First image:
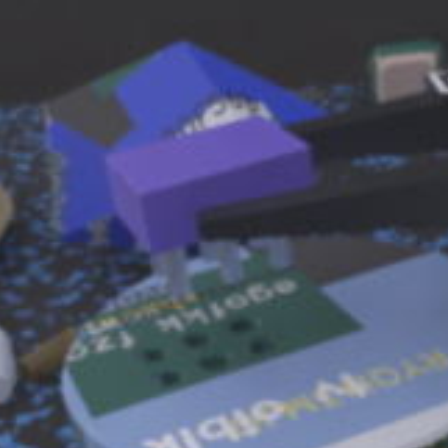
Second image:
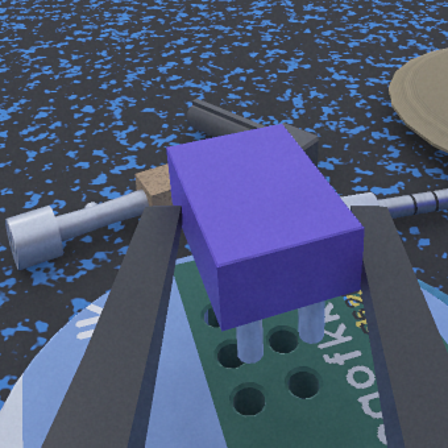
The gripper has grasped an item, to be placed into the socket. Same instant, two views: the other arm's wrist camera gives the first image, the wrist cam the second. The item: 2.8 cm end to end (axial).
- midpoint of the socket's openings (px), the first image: x=207, y=349
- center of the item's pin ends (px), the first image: x=221, y=267
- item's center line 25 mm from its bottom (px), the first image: x=206, y=162
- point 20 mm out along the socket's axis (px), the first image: x=193, y=273
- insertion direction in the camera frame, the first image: [0.13, 0.82, 0.55]
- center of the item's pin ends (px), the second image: x=259, y=297
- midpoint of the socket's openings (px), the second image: x=258, y=346
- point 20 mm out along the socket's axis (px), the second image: x=257, y=275
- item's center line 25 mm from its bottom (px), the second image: x=255, y=194
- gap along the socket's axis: 20.3 mm
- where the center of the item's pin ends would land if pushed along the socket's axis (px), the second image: x=260, y=370
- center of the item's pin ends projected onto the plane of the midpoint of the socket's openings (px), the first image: x=234, y=344

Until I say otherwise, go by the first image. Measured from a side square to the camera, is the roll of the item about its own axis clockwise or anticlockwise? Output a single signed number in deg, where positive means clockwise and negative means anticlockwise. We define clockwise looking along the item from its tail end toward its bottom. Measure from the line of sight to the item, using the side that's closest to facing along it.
-18.1

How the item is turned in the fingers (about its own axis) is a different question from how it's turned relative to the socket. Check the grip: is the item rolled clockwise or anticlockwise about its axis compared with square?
anticlockwise

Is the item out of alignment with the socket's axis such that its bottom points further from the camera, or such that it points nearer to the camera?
further

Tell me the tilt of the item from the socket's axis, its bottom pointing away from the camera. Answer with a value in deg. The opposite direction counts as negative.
1.6

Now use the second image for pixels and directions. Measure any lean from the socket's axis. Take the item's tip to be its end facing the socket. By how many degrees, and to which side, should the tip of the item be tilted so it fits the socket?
1.6° to the left

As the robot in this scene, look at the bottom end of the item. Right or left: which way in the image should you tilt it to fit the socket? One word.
left

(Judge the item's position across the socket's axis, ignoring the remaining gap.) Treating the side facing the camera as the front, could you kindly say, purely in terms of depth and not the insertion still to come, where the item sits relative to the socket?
In front of it

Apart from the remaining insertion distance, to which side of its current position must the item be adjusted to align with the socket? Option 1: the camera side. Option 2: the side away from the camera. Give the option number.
2
